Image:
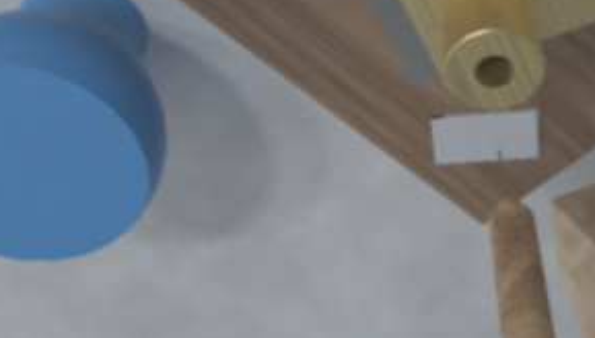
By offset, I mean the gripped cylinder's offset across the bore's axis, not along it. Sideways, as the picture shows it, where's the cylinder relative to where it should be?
Too far left

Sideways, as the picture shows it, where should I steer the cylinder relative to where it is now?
Further right

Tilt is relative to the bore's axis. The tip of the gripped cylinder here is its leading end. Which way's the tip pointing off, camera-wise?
Away from the camera.

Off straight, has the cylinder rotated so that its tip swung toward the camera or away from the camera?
Away from the camera

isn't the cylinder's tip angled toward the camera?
no

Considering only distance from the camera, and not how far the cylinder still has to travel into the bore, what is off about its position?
It is too far from the camera

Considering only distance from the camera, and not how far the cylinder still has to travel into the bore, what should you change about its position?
Move it closer to the camera
